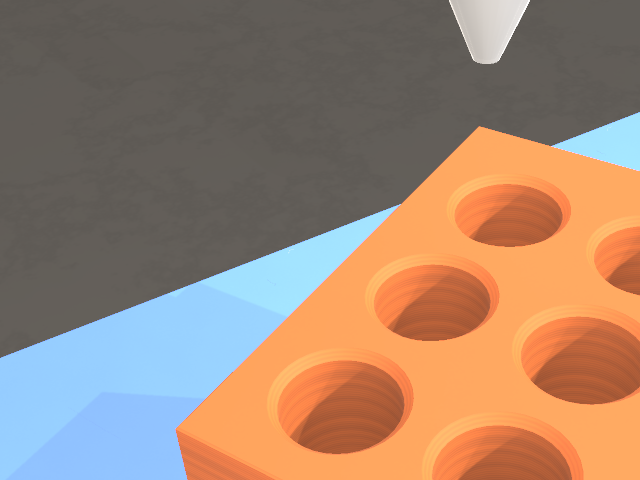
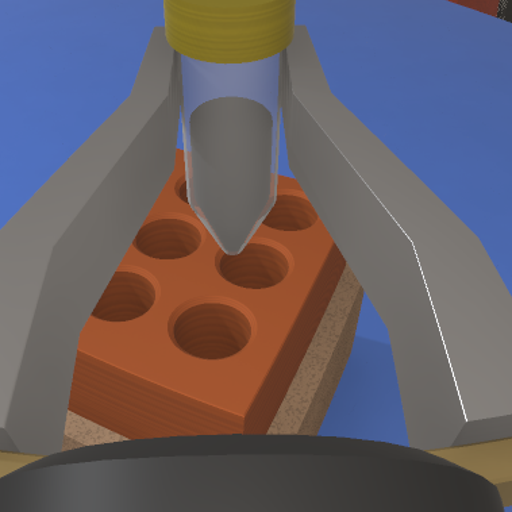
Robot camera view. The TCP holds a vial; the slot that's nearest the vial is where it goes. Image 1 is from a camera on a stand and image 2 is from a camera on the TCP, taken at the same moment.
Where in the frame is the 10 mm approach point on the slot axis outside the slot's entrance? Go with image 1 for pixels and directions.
[508, 175]
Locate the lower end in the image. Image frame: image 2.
[232, 247]
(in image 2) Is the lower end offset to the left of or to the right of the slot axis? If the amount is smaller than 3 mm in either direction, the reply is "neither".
right
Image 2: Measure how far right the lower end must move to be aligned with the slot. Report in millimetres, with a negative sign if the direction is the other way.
-6
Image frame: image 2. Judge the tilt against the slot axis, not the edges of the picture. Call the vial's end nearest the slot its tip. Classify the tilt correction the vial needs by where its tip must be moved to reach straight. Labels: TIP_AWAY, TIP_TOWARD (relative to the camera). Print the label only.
TIP_TOWARD
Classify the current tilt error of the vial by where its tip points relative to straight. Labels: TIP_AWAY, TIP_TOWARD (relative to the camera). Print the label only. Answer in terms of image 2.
TIP_AWAY
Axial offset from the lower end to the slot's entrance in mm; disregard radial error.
39 mm
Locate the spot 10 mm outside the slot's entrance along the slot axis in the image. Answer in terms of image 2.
[212, 305]
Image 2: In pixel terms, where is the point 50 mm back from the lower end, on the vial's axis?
[230, 108]
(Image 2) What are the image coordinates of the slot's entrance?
[212, 326]
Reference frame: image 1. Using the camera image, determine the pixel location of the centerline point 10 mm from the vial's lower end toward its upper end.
[488, 17]
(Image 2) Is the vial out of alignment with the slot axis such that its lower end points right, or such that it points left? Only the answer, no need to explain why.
right
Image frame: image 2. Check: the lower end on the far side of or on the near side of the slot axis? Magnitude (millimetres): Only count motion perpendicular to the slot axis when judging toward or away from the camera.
near side, 4 mm
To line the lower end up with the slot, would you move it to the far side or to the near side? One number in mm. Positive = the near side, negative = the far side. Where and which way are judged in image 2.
-4
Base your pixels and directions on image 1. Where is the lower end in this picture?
[486, 58]
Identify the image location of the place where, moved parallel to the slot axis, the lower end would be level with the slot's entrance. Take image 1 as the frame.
[485, 197]
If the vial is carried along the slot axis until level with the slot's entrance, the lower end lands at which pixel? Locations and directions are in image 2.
[230, 335]
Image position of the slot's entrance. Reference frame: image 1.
[508, 208]
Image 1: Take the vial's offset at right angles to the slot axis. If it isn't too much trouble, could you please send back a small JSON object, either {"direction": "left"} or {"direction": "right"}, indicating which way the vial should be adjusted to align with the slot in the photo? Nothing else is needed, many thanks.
{"direction": "right"}
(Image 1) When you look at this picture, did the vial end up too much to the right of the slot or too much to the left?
left
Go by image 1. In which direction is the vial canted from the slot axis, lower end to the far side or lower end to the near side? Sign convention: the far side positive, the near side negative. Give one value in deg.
-7
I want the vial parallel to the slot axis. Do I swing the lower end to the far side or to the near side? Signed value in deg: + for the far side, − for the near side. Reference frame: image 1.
7
